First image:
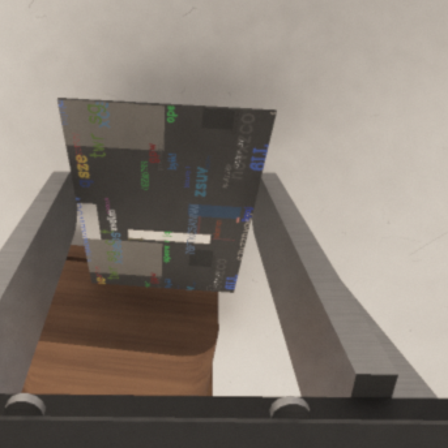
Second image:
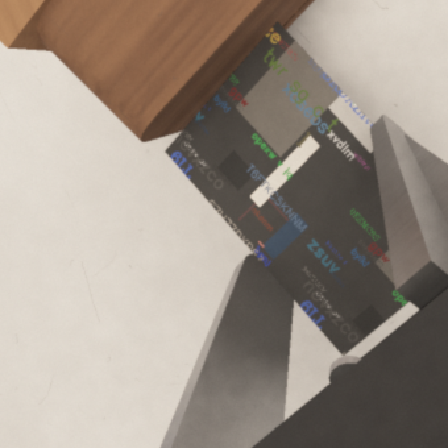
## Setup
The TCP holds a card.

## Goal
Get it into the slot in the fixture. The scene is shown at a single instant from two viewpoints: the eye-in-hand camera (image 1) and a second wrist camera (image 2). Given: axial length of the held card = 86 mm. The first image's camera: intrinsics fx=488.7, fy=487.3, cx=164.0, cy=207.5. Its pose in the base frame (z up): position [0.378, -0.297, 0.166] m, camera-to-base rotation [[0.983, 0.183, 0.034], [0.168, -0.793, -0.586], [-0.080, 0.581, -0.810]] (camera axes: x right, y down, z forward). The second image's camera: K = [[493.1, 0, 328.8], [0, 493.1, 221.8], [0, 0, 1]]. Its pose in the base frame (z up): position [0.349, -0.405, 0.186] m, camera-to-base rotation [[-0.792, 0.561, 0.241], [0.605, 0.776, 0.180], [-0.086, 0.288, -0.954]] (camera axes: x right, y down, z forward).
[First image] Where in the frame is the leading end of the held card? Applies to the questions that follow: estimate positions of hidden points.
x=162, y=287
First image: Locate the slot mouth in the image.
x=130, y=264
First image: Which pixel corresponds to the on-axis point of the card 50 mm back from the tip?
x=164, y=200
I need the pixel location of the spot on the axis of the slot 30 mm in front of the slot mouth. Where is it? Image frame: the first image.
x=132, y=204
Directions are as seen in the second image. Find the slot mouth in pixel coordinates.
x=255, y=55
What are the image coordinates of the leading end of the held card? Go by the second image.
x=218, y=89
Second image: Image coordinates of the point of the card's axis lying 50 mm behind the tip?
x=327, y=210
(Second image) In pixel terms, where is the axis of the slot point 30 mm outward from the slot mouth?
x=319, y=124
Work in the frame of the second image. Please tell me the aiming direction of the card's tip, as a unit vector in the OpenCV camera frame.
[-0.66, -0.74, 0.09]
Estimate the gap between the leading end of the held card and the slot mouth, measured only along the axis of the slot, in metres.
0.0011 m
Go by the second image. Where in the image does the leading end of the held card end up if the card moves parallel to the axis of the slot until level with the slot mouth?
x=216, y=86
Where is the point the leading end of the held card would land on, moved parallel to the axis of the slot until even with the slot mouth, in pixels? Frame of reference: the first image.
x=162, y=289
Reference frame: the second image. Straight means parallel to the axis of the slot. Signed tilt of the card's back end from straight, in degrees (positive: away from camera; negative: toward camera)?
-14°
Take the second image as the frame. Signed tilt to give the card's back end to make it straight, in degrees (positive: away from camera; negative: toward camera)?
+14°
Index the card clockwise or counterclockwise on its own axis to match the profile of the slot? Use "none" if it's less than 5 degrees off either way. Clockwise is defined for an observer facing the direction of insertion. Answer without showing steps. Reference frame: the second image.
none
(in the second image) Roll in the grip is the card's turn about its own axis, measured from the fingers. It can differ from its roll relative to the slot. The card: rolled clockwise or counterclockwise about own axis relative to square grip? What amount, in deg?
Clockwise, 4 degrees
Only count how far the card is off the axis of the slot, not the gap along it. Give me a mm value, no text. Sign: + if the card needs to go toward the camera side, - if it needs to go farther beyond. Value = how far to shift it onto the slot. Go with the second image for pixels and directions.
-8.8
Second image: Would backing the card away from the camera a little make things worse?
No
